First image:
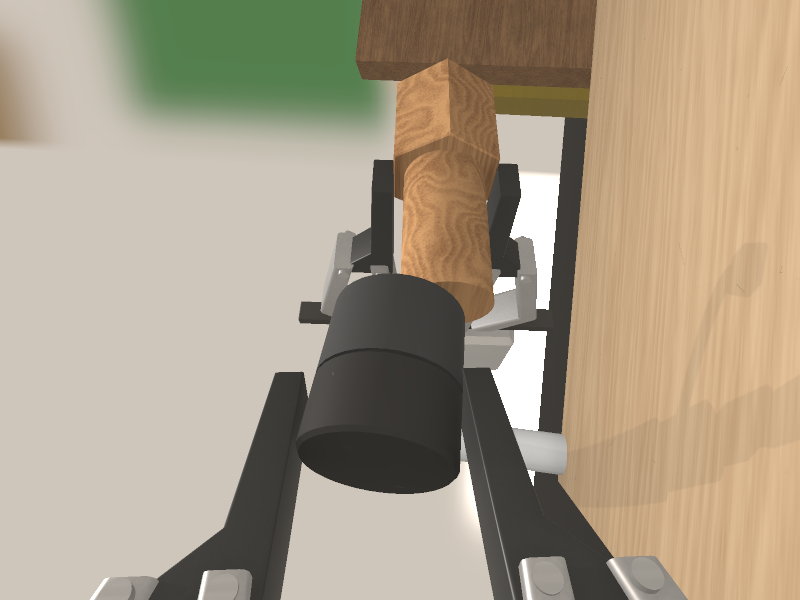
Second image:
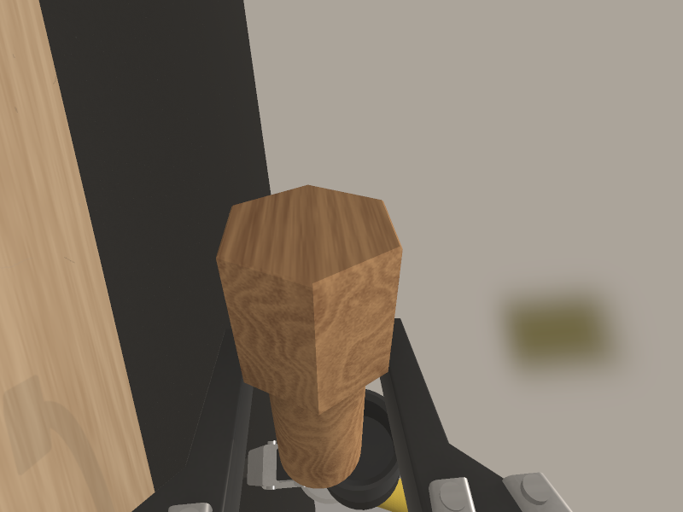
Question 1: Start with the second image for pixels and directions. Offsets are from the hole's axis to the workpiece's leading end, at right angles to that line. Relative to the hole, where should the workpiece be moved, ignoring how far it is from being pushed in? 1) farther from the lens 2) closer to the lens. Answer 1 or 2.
1

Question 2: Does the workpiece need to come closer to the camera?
No.

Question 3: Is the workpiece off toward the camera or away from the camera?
toward the camera

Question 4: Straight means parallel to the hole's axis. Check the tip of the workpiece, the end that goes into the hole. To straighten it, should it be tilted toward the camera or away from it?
Away from it

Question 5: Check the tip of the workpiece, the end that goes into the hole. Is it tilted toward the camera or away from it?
Toward the camera

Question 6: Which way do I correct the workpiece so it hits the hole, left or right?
right

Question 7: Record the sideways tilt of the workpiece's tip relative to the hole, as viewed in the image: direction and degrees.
Left, 7°

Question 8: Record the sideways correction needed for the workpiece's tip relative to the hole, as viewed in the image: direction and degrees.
Right, 7°
